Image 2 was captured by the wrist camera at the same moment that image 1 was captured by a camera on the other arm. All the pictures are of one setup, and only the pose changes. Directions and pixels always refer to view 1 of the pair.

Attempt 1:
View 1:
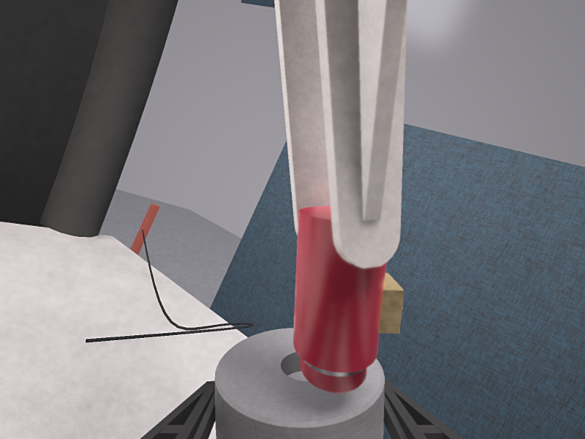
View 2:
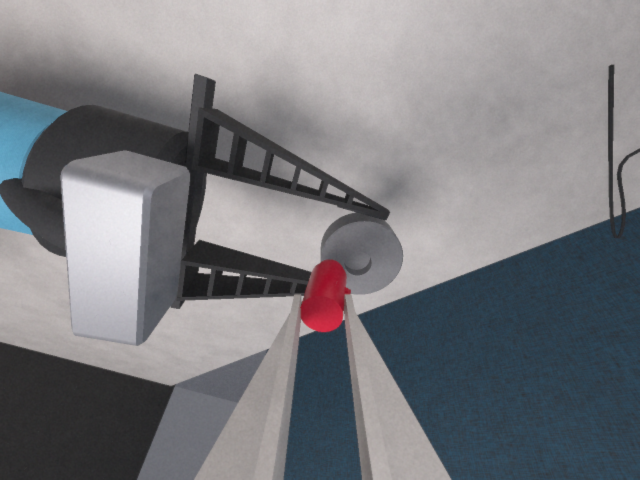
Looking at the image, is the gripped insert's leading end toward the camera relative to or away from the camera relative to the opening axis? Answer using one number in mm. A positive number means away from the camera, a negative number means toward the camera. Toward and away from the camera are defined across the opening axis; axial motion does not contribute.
-15

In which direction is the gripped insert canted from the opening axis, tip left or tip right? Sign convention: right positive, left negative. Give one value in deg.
-3

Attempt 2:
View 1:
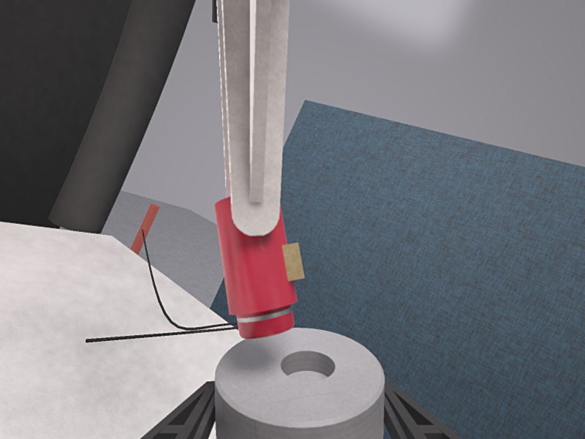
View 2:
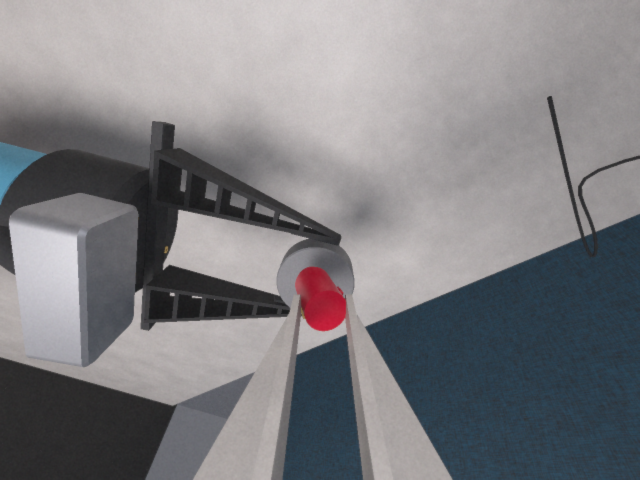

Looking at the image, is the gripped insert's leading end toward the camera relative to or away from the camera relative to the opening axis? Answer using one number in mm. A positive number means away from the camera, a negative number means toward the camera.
-3

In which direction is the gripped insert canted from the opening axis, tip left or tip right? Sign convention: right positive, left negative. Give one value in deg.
10

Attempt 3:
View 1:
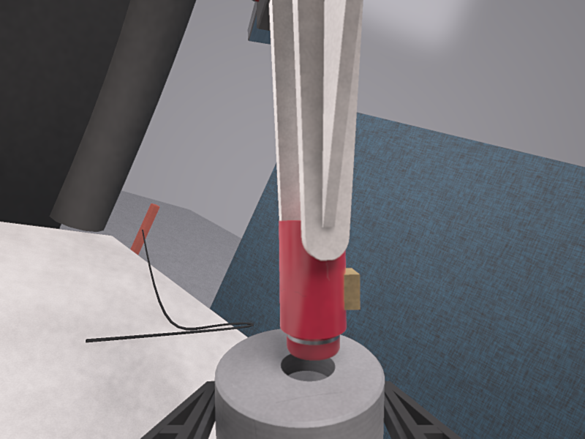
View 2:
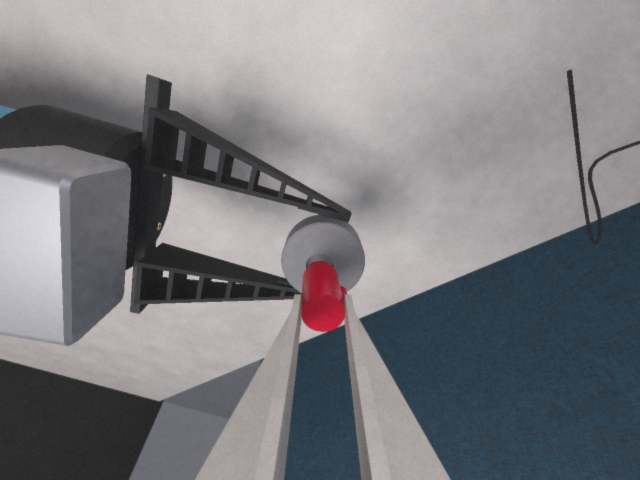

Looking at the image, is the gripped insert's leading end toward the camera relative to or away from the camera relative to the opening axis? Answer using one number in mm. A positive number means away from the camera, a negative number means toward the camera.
1

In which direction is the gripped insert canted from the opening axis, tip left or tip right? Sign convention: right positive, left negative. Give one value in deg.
1

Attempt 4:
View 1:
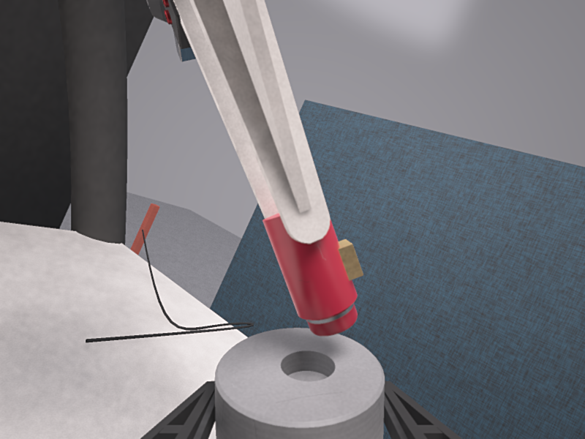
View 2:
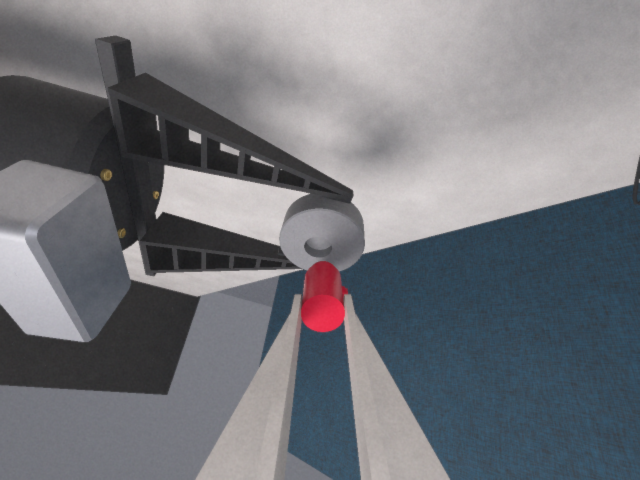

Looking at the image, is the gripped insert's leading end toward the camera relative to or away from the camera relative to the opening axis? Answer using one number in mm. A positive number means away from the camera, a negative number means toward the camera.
7

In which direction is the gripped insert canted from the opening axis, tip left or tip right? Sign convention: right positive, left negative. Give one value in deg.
20
